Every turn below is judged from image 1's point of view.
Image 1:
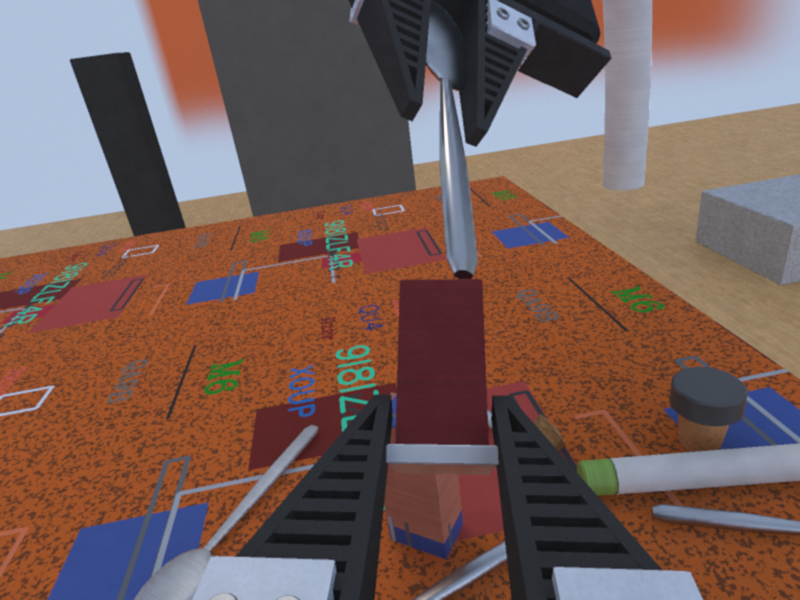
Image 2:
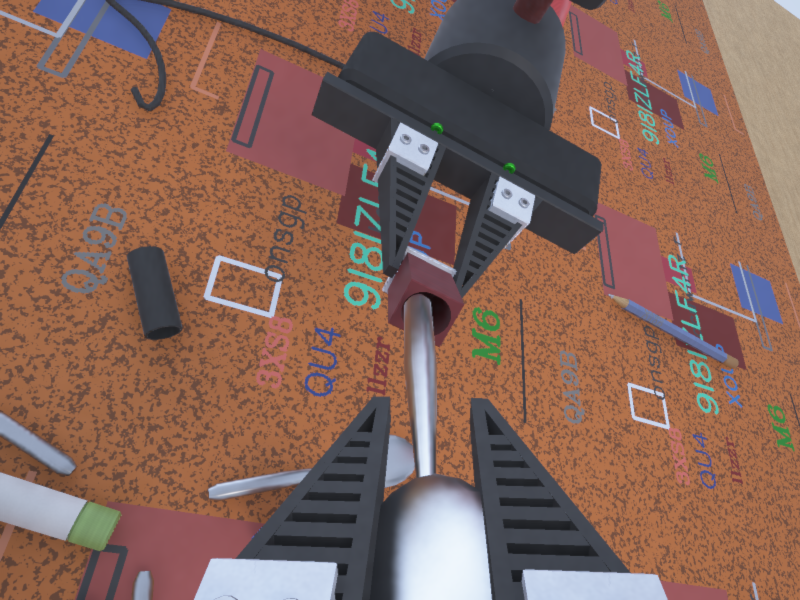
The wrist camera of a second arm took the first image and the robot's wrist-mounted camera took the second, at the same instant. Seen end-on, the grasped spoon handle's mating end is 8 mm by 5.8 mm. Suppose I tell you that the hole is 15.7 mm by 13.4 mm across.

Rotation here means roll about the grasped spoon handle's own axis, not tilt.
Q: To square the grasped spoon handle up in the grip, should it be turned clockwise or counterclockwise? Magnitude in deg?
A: Counterclockwise, 15°
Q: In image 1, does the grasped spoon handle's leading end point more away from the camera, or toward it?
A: Toward
